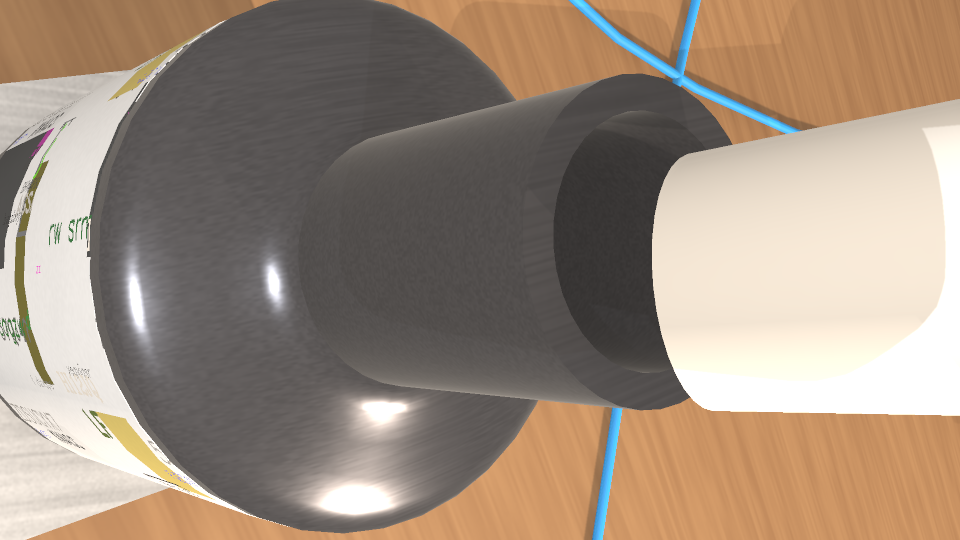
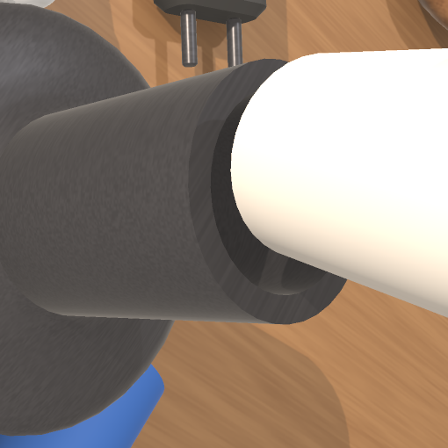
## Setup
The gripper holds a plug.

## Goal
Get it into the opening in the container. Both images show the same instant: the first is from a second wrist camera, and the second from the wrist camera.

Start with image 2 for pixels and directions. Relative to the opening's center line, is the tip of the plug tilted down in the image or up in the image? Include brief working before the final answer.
Tip at [317, 157]
10 mm back along its center line: [386, 169]
If it were straight, that would be at [403, 145]
The difference has a component of 21.4 px down in the image
At about 10.42 px/mm, that's 21.4 / 10.42 = 2.1 mm
Its rear end leans asin(2.1 / 10) = 12° that way, so its tip points up in the image
Final answer: Up
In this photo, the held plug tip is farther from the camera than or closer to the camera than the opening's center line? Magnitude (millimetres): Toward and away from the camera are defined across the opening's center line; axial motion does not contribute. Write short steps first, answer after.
Image 2: tip at [317, 157], opening at [283, 191]
Image 1: tip at [708, 281], opening at [651, 241]
Let g be the gap along the axis, d the offset away from image 2's camera, and s the offset downward in image 2
s ≈ -3.2 mm
In image 2 it looks 3.7 mm out along the axis: 0.77 g + 0.63 d + 0.01 s = 3.7
In image 1 it looks 4.5 mm out along the axis: 0.73 g - 0.56 d + 0.38 s = 4.5
Solving: g = 6.4 mm, d = -1.9 mm
Final answer: 1.9 mm closer
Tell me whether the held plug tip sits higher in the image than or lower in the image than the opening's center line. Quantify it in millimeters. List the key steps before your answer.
Tip at [317, 157], opening at [283, 191]
Gap along the axis ≈ 6.4 mm
Pushed straight in, it lands at [269, 164]
Its miss has a component of 28.4 px up in the image
Scale that way ≈ 8.95 px/mm
Offset = 28.4 / 8.95 = 3.2 mm
Final answer: 3.2 mm higher
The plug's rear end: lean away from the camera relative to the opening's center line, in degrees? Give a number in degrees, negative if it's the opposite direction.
-14
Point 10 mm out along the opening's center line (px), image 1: [742, 234]
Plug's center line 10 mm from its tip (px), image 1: [828, 270]
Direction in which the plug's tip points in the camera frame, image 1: [-0.82, 0.09, 0.57]
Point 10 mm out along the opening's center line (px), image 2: [361, 182]
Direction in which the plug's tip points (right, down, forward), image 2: [-0.38, -0.19, 0.90]
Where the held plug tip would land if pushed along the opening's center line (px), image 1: [652, 282]
